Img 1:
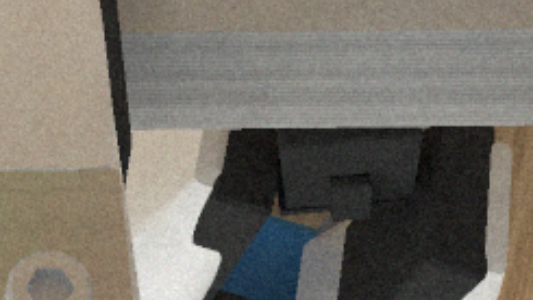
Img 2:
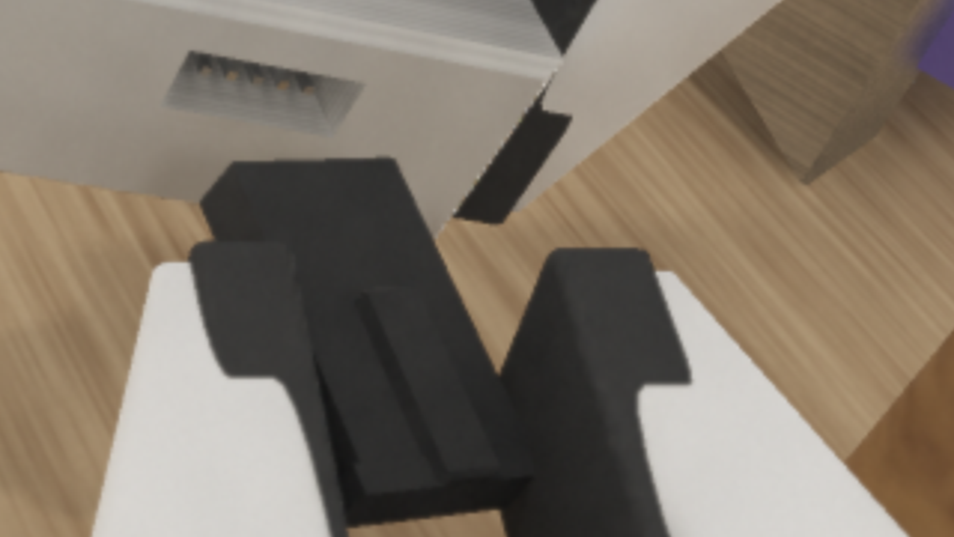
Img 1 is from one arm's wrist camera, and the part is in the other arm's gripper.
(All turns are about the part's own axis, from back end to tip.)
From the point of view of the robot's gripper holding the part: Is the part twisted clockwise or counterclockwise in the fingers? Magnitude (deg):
Clockwise, 19°
